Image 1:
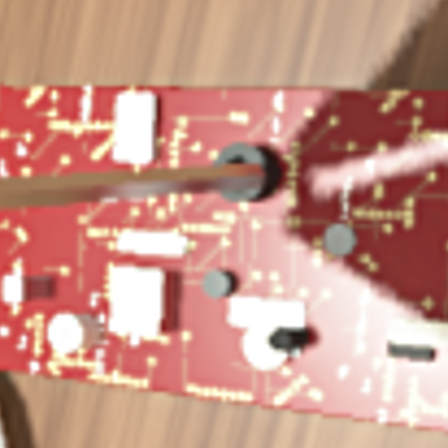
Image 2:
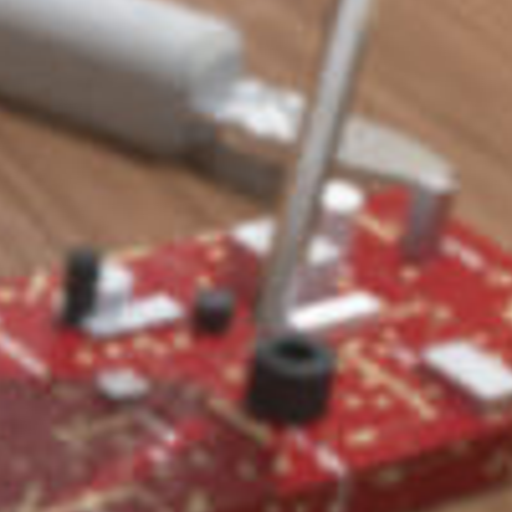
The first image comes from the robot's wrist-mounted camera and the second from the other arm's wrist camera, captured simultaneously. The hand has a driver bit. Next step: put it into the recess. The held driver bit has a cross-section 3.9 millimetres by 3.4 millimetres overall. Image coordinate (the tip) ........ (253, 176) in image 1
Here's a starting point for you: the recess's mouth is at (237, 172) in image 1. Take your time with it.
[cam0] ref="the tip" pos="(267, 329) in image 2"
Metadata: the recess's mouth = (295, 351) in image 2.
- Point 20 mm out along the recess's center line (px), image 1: (170, 167)
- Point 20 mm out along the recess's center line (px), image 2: (335, 149)
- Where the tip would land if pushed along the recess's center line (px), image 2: (262, 358)
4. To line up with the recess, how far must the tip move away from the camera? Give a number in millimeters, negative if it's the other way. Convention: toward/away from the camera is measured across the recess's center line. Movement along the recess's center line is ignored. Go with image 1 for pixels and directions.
+3.7
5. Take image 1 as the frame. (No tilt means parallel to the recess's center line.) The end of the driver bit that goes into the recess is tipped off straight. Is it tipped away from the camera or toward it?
toward
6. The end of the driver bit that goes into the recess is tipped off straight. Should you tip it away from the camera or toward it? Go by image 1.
away
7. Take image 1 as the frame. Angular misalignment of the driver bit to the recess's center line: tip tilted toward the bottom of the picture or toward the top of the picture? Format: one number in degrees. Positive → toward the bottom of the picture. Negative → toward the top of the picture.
-4.8
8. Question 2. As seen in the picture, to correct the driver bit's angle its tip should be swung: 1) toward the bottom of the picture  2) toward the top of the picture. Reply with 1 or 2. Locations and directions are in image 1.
1
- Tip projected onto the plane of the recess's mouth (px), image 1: (262, 177)
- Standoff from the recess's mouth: 2.9 mm
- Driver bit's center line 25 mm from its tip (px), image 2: (340, 57)
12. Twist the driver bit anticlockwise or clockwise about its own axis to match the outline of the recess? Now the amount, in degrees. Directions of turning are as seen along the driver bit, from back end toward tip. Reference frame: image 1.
Can't tell exactly from this view: probably between 7.0° clockwise and 29.0° anticlockwise. I'd look again from closer, or from another side.
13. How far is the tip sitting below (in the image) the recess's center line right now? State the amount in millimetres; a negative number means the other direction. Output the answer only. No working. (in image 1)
+0.3
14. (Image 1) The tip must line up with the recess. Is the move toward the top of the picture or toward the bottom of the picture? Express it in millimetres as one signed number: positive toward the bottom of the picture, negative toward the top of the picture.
-0.3
